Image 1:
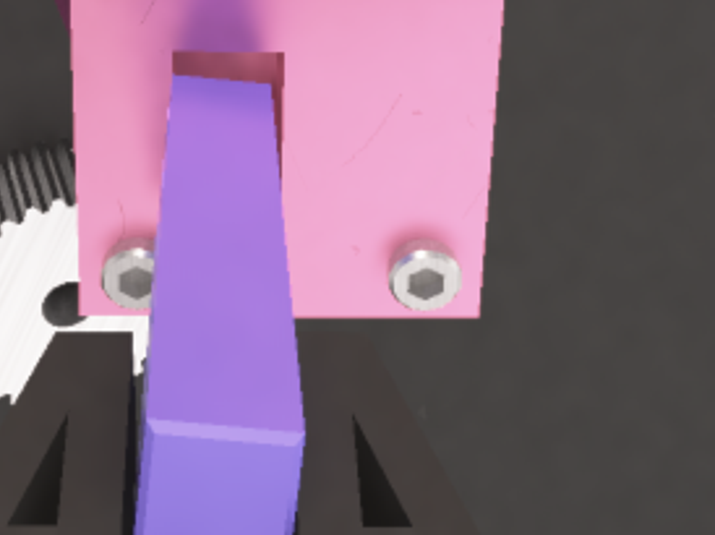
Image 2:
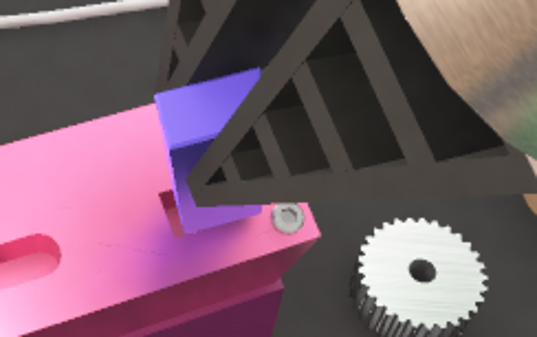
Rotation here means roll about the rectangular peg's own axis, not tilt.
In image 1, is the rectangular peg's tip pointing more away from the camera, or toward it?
away
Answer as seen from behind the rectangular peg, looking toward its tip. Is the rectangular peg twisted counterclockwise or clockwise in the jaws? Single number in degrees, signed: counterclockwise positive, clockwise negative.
-6
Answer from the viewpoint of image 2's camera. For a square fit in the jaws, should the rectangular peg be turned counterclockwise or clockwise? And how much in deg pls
6° counterclockwise
